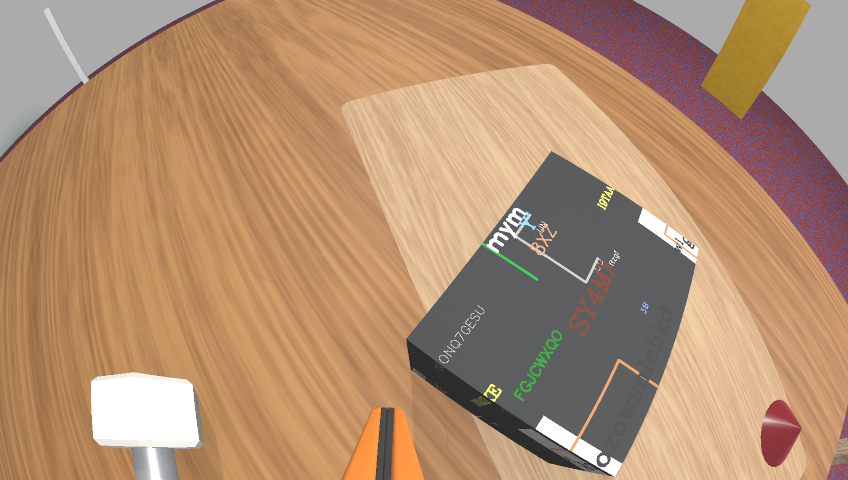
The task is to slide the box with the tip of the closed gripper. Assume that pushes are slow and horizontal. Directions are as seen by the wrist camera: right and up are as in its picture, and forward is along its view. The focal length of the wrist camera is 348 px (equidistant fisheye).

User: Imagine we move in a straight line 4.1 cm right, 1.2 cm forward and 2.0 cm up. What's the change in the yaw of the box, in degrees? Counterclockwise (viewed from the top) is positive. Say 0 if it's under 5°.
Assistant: 0

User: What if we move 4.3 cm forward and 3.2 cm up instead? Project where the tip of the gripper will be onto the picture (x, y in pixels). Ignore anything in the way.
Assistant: (396, 297)

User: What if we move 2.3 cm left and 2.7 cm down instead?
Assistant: (328, 468)

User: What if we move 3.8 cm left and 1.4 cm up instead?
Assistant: (275, 366)

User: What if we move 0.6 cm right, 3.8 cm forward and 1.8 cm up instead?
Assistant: (409, 332)
